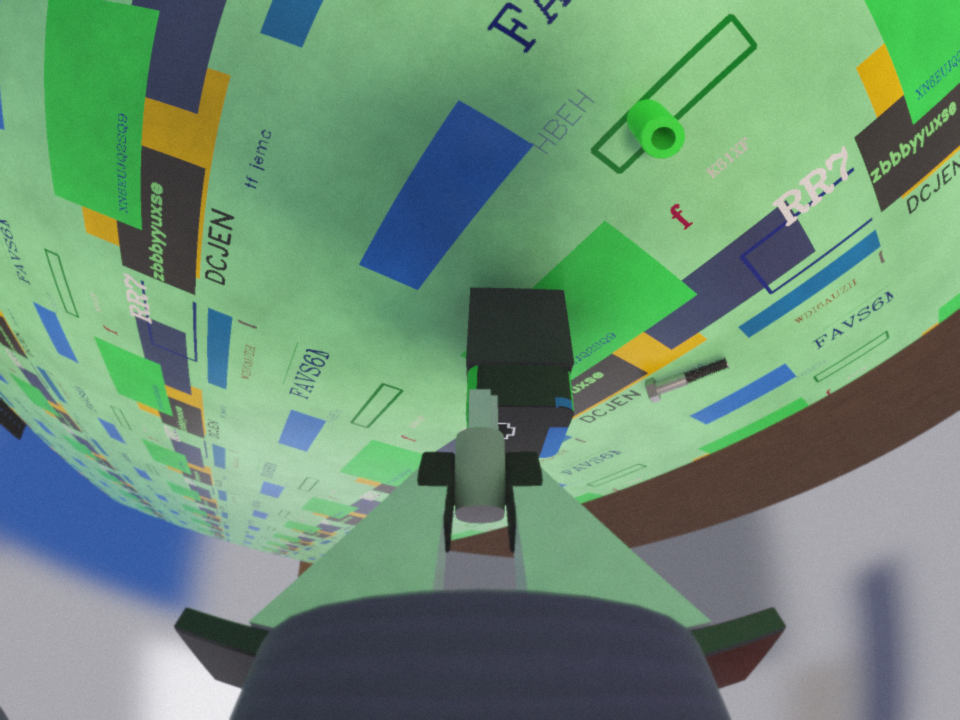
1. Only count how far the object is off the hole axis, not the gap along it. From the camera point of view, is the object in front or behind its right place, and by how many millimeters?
In front, 24.9 mm
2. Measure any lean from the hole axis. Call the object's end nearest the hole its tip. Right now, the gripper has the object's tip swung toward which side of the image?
Left
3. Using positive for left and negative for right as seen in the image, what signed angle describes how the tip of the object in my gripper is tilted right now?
1.6°
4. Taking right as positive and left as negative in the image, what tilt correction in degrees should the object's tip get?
1.6°
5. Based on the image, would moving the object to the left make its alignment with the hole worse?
Yes
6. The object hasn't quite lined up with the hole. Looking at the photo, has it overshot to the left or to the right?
It has overshot to the left.
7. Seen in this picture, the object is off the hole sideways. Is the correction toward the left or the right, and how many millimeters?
Toward the right, 6.2 mm
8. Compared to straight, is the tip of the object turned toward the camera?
No
